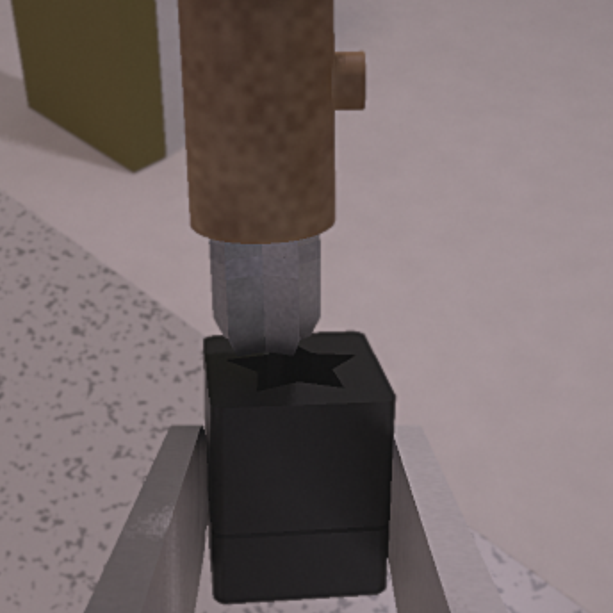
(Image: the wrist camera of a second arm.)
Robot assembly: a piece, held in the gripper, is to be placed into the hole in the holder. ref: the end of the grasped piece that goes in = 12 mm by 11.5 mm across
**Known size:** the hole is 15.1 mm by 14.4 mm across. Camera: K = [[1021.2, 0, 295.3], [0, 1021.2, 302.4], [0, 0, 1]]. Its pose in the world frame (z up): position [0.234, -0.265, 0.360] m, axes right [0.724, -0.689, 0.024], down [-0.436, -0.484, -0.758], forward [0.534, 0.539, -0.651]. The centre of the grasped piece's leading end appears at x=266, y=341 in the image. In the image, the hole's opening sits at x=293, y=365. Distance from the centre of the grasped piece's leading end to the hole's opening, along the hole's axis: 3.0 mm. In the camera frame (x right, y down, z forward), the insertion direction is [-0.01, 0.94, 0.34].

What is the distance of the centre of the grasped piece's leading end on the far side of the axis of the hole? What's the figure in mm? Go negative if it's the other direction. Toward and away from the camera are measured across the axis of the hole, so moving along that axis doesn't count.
0
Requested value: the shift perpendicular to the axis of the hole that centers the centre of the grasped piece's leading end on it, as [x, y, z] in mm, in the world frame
[2.3, -1.9, -0.1]
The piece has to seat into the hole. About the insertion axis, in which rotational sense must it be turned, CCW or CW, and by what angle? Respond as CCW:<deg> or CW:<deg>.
CCW:8
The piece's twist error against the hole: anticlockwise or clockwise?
The twist error is clockwise.
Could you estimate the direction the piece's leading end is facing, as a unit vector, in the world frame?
[-0.22, -0.29, -0.93]
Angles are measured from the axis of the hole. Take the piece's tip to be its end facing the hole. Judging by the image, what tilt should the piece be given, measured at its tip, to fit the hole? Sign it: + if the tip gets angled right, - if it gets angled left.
-2°
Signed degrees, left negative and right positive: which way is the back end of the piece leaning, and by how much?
-2°
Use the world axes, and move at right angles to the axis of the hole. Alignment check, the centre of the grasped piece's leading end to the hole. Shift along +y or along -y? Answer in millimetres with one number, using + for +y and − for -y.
-2
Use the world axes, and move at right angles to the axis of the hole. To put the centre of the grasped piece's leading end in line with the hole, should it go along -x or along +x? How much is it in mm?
2 mm +x
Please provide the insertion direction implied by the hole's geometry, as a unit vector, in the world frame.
[-0.24, -0.27, -0.93]
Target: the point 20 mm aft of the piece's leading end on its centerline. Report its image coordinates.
x=261, y=162
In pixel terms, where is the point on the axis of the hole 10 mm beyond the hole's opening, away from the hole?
x=294, y=280
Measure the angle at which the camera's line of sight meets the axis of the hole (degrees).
67
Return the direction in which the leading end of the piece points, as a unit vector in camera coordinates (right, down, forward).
[0.02, 0.94, 0.34]
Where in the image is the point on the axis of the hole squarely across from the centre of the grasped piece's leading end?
x=294, y=341
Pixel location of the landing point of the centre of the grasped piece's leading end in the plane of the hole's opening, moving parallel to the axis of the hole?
x=266, y=366
